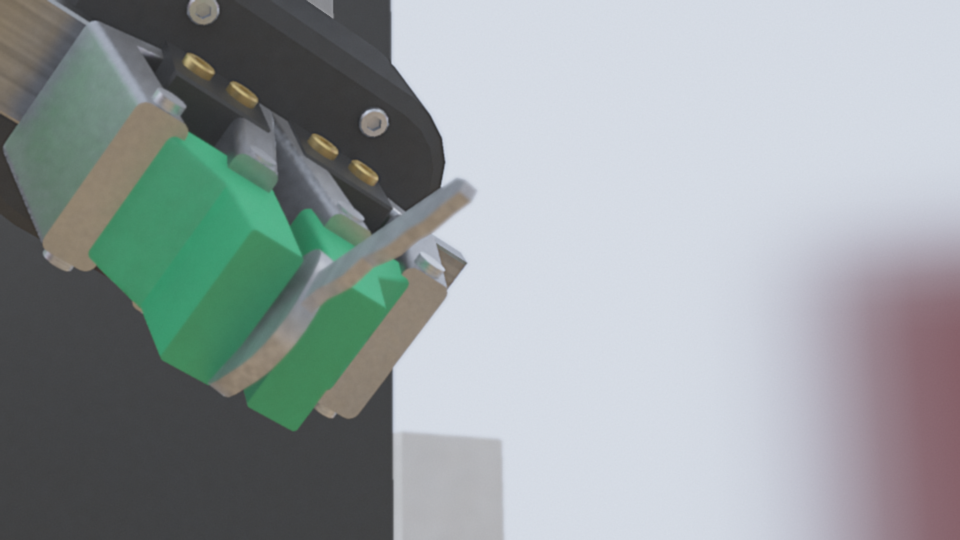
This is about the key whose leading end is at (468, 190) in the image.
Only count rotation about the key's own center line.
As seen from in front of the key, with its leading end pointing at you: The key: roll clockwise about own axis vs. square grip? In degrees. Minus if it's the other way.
11
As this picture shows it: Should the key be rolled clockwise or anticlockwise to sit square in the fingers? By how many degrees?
anticlockwise, 11 deg
